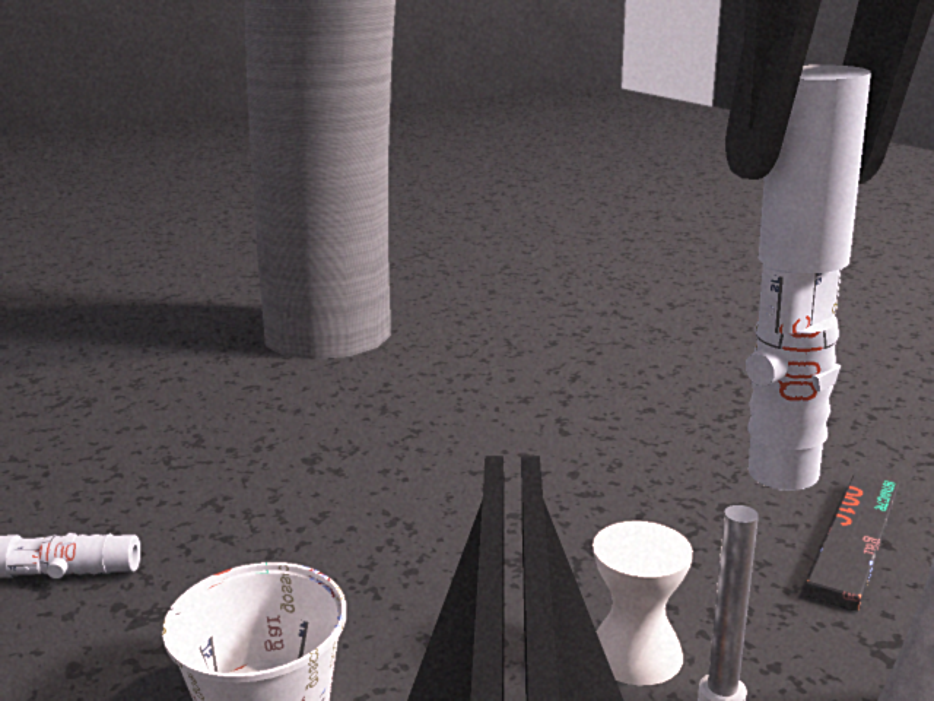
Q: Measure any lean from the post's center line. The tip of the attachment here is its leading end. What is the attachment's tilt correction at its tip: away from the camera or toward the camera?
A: The tip needs 2° toward the camera.
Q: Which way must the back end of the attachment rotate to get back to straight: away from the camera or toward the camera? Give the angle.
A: Away from the camera, 2°
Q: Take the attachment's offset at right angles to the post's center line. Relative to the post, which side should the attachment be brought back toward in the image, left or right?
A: Left
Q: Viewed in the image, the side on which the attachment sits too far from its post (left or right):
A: Right
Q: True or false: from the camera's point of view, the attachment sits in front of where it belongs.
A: False
